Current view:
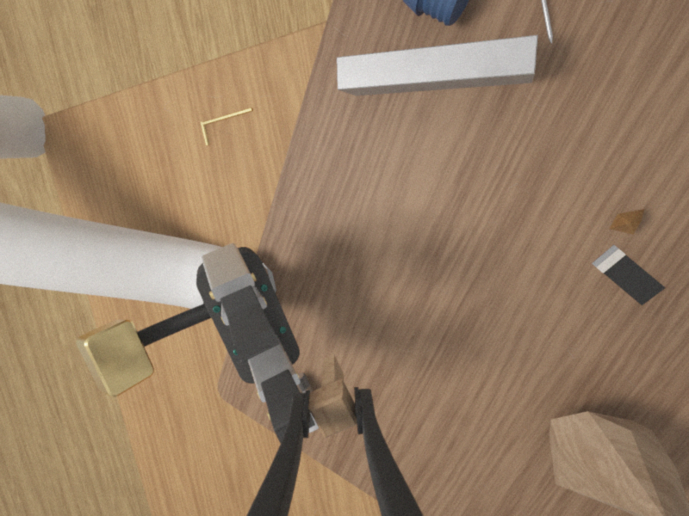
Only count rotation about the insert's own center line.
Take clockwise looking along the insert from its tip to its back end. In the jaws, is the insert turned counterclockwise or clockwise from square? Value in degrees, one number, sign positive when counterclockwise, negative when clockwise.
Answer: -22

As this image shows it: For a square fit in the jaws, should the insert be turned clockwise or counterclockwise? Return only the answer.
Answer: clockwise

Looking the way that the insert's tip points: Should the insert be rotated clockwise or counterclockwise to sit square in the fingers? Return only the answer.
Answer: clockwise

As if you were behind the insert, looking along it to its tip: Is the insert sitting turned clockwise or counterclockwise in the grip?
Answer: counterclockwise
